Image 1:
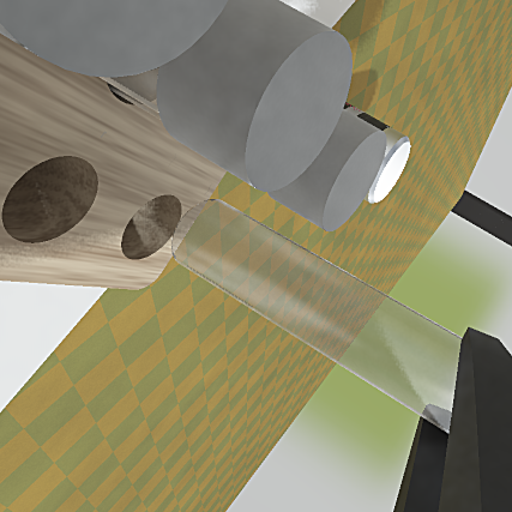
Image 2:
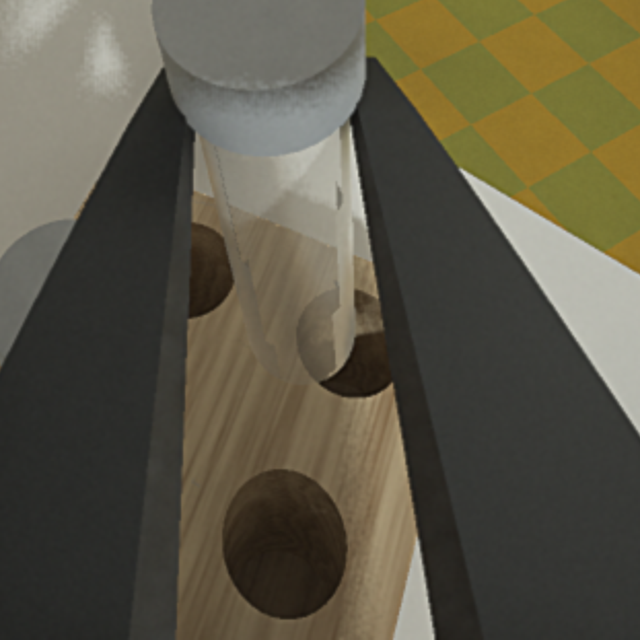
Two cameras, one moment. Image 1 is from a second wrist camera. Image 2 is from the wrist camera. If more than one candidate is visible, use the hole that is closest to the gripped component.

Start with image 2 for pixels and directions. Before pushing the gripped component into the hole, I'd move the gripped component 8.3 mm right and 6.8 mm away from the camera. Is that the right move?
No. Tilt the gripped component's back end 4 degrees right and 7 degrees away from the camera, pivoting on its leading end. Then make that move, and push it straight in.
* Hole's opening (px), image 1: (153, 227)
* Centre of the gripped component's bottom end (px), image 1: (199, 230)
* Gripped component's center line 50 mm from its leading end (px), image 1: (378, 338)
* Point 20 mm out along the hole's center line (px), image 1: (216, 268)
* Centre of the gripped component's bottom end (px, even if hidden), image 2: (300, 327)
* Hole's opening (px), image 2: (350, 340)
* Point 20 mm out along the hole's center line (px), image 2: (358, 282)
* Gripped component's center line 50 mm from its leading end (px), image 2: (281, 179)
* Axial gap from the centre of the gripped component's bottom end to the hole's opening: 15.4 mm
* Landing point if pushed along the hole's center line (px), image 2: (297, 370)
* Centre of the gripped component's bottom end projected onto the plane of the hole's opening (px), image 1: (147, 197)
